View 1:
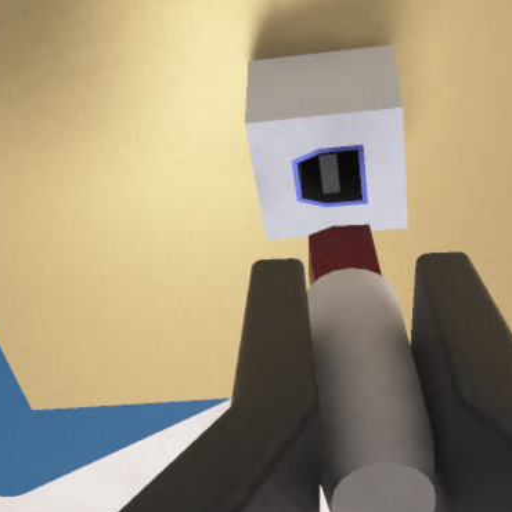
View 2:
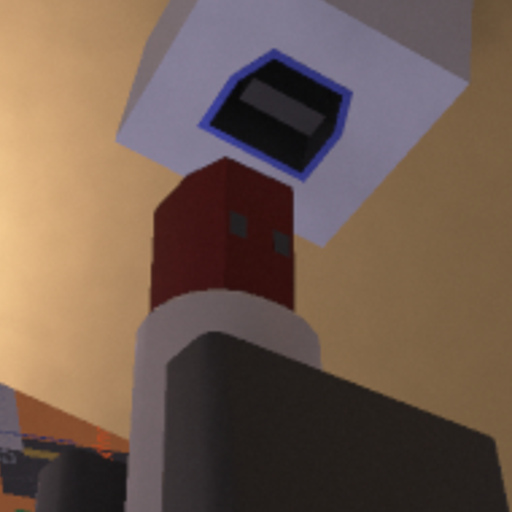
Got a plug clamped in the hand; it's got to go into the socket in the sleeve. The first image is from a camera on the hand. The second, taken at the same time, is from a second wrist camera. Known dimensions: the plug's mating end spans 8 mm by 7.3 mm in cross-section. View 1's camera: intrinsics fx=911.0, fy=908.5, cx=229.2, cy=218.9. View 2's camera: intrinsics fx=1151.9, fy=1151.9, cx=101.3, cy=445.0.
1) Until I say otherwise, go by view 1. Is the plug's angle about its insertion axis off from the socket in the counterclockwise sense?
No.
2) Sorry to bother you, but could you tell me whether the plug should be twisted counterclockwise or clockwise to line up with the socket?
Counterclockwise
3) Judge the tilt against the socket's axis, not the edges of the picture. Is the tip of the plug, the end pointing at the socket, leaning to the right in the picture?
No
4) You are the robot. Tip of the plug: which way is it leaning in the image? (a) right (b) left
b
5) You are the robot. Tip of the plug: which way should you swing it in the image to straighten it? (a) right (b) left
a
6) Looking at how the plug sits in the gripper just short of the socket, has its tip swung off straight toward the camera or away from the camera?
Its tip has swung 11.0° away from the camera.
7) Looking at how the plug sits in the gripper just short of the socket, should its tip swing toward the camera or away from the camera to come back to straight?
Its tip should swing 11.0° toward the camera.
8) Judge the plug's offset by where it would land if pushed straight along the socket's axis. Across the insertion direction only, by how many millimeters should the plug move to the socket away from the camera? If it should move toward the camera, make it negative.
-2.5 mm
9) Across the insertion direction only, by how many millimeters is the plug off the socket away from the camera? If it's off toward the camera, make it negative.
+2.5 mm
